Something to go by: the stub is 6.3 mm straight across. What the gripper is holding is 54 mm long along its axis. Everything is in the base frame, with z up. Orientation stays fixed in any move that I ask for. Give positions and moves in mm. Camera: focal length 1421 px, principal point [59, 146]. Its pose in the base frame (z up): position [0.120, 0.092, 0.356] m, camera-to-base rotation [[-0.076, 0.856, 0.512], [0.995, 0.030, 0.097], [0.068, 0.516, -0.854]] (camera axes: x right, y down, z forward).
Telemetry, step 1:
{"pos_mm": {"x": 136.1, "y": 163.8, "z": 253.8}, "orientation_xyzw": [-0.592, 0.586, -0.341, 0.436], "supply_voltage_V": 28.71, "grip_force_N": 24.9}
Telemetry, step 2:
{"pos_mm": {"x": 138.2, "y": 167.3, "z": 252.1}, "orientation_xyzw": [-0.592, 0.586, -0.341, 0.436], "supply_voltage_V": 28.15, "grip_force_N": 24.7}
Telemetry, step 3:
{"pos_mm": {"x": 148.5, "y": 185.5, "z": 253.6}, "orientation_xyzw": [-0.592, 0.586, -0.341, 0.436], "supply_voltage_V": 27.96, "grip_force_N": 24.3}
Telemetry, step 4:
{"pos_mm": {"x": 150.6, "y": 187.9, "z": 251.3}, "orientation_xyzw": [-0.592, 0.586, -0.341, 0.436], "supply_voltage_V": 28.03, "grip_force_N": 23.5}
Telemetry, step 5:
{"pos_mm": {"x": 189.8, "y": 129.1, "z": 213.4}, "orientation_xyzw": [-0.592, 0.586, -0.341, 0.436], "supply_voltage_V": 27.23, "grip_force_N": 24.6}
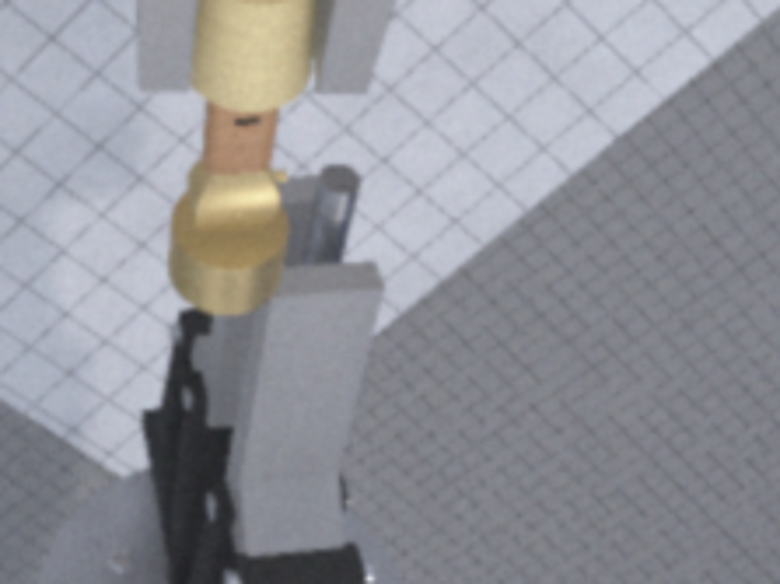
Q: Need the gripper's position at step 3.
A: {"x": 148.5, "y": 185.5, "z": 253.6}

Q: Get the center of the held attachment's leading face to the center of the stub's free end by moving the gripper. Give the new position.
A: {"x": 189.1, "y": 150.6, "z": 190.2}
